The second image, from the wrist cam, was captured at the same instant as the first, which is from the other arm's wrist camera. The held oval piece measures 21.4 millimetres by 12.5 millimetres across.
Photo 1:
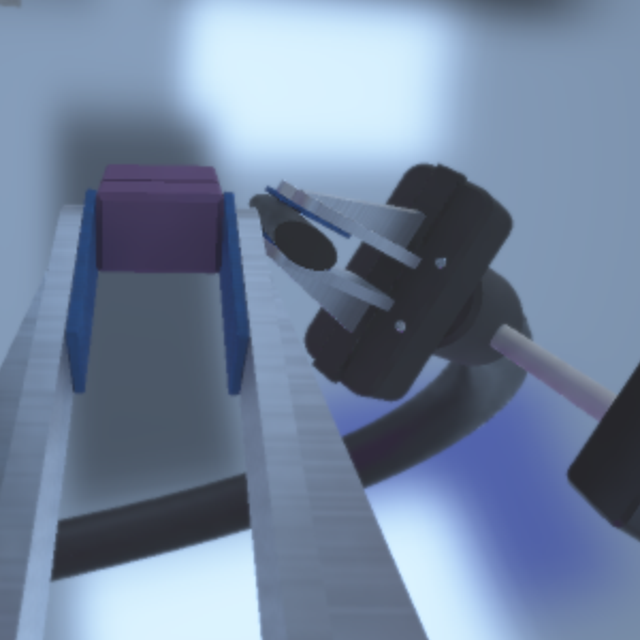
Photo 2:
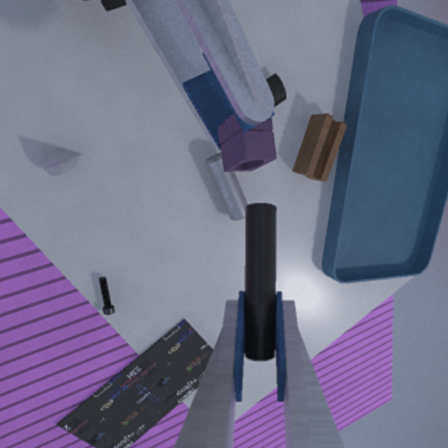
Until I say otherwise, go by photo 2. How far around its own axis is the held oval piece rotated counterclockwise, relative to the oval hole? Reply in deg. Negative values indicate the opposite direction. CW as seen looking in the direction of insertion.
30
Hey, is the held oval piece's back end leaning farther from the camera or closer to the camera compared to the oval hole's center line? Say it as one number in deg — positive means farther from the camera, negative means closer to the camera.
-5
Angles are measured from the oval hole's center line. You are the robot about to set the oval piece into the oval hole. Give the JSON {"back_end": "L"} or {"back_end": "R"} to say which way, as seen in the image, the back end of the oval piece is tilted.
{"back_end": "L"}
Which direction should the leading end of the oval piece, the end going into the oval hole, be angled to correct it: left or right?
left
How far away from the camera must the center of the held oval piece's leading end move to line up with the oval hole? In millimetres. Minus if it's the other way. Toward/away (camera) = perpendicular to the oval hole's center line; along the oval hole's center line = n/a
49.6
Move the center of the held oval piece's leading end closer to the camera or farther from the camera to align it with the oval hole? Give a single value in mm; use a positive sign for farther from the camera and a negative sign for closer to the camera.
49.6
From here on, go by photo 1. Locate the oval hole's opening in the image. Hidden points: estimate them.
[160, 200]
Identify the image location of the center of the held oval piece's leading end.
[305, 246]
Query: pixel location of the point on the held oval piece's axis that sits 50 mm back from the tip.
[277, 216]
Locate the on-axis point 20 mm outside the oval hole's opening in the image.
[160, 178]
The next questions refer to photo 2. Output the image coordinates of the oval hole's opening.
[249, 165]
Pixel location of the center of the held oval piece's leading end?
[260, 208]
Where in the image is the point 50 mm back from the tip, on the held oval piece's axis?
[260, 333]
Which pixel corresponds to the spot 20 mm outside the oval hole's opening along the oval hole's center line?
[254, 203]
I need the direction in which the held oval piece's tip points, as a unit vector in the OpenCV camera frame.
[0.01, -1.00, -0.04]
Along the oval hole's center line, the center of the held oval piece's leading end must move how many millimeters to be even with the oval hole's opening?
27.0 mm
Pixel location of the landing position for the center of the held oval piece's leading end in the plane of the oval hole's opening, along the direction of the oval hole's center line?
[251, 137]
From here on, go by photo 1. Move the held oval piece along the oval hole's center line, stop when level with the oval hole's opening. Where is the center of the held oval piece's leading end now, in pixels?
[328, 285]
